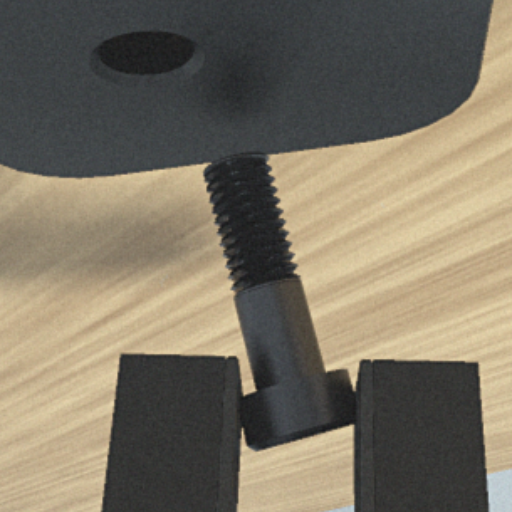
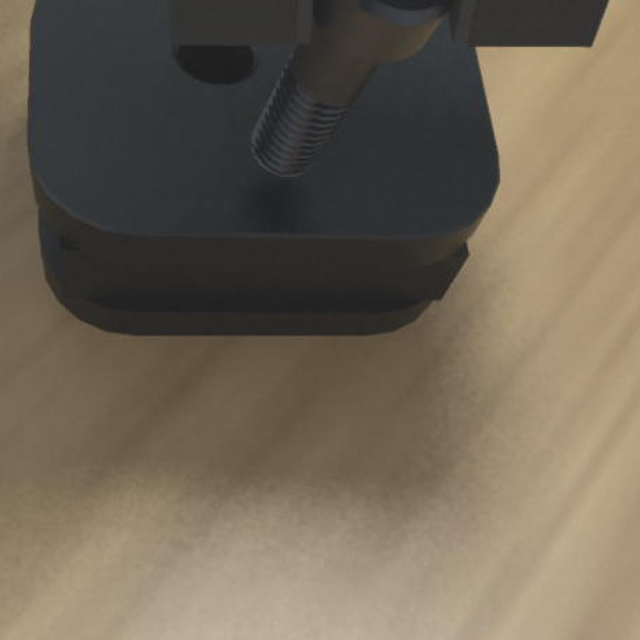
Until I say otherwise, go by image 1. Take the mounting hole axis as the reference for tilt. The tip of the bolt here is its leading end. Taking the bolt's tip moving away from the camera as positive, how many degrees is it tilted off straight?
-7°
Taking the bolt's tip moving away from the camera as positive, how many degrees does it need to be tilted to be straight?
7°
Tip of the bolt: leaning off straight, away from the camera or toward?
Toward
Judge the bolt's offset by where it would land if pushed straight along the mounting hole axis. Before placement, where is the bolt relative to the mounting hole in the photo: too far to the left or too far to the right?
It's too far to the right.
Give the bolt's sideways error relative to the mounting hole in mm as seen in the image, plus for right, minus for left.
+8 mm
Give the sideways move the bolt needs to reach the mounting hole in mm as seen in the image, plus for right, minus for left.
-8 mm
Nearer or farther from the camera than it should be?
farther
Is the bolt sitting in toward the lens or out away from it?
out
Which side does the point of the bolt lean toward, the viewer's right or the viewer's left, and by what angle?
The viewer's left, 9°
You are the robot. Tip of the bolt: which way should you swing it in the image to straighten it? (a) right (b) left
a
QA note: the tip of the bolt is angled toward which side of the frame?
Left
